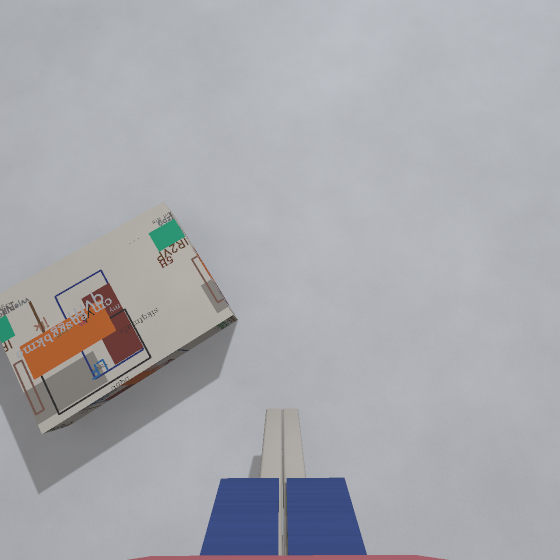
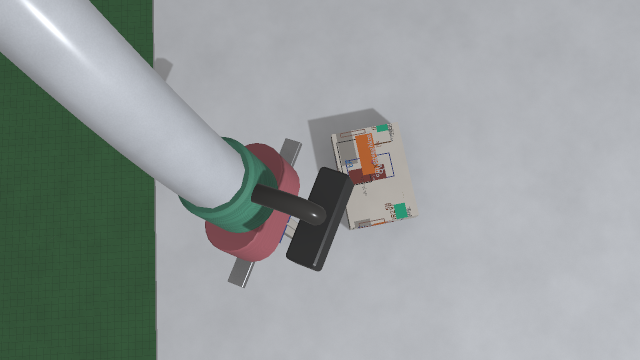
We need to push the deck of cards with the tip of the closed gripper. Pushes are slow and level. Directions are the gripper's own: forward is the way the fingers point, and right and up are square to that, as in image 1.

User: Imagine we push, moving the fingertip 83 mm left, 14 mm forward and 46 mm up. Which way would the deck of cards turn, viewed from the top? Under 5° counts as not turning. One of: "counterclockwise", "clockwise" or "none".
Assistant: none
